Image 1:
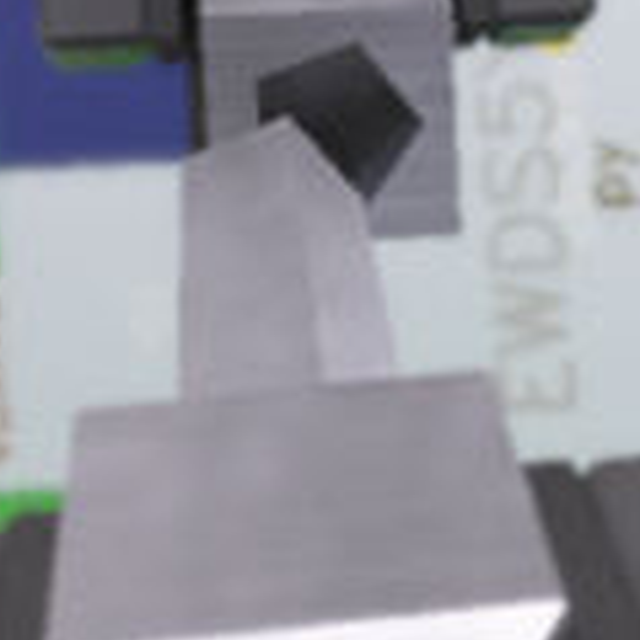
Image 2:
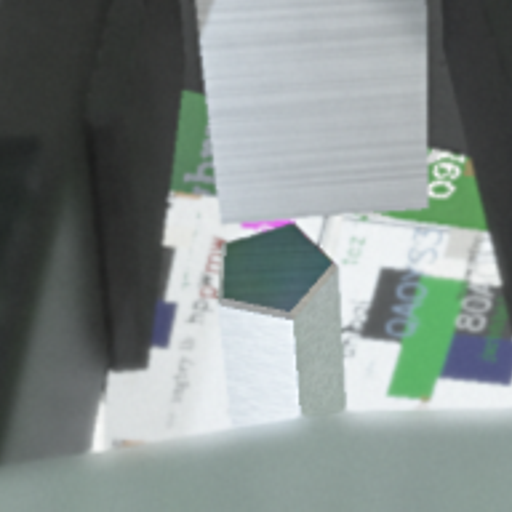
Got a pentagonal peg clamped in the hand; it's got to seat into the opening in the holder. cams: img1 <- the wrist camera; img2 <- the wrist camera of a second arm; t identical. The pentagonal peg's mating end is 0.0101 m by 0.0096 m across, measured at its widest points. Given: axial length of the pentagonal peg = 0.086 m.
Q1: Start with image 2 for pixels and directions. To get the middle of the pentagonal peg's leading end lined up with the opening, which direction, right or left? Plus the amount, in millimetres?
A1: 4.4 mm right

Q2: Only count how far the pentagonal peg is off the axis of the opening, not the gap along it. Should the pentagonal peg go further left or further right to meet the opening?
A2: right

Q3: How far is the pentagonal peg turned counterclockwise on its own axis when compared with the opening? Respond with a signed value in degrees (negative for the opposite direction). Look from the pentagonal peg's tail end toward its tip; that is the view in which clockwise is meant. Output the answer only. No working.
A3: 2

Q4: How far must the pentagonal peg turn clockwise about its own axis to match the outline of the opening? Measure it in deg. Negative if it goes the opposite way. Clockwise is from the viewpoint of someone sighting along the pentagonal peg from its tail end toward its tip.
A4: 2

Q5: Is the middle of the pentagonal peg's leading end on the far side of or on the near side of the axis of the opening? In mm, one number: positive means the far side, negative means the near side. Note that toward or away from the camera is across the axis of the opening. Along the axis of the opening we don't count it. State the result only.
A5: 1.3
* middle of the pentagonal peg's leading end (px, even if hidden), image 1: [265, 206]
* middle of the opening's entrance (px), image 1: [333, 127]
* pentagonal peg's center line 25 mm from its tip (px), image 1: [276, 326]
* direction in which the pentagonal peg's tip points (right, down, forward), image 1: [-0.10, -0.23, 0.97]
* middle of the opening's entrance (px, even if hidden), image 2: [320, 144]
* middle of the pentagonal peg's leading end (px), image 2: [272, 267]
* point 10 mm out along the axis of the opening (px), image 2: [326, 237]
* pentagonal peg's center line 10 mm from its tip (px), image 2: [279, 349]
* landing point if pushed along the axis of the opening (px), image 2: [261, 137]
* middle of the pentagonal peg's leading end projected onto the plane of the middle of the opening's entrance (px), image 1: [259, 151]

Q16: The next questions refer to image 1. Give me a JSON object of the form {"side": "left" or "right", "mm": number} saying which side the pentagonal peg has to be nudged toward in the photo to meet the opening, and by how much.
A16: {"side": "right", "mm": 4.4}

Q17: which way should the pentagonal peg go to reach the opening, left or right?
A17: right
